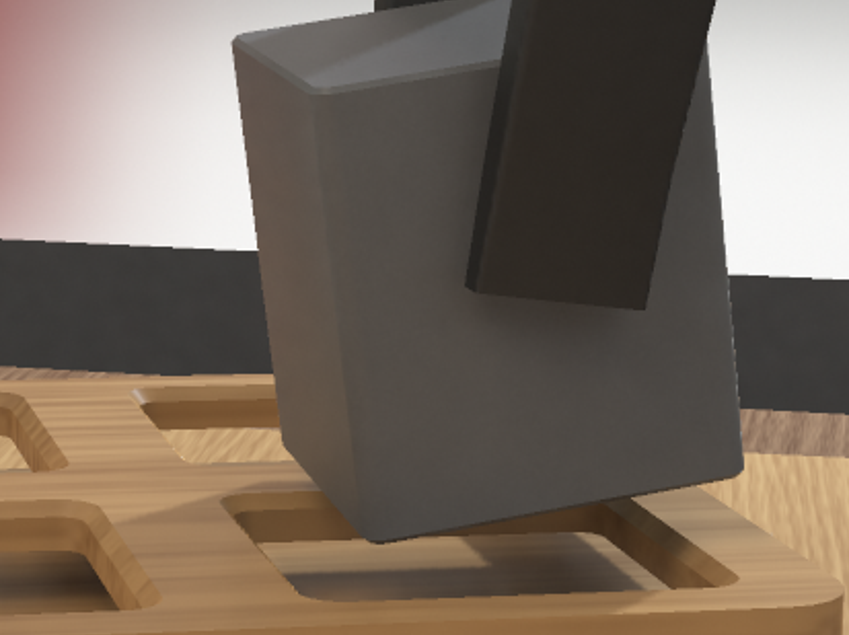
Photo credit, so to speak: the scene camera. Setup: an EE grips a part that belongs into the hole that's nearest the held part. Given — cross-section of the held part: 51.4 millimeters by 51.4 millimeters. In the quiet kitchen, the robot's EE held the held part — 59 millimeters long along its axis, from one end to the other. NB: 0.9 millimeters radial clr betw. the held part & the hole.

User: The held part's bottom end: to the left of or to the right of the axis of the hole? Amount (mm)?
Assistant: 4.4 mm right
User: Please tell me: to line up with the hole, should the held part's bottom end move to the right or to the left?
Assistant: left
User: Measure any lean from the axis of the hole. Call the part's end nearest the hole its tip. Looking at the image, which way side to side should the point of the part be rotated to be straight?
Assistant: Left
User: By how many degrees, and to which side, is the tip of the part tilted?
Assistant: 8° to the right
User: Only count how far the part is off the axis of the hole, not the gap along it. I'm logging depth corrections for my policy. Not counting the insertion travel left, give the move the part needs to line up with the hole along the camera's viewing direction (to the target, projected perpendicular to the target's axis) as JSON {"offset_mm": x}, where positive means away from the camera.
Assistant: {"offset_mm": -16.2}
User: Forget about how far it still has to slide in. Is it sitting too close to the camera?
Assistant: No
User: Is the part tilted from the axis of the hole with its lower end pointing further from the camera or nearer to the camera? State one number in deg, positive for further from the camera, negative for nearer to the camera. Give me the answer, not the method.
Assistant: 5
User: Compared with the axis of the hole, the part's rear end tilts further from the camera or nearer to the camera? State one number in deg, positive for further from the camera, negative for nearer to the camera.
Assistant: -5
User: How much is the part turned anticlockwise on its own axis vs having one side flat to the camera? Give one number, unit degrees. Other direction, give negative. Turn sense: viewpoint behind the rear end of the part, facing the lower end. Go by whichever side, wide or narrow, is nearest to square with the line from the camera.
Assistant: 15
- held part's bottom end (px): (504, 460)
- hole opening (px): (468, 537)
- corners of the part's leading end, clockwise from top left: (285, 445), (620, 384), (744, 476), (372, 546)
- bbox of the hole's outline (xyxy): [228, 485, 732, 598]
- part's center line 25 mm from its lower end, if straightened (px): (510, 278)
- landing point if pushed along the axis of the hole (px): (502, 510)
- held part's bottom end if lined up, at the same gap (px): (469, 486)
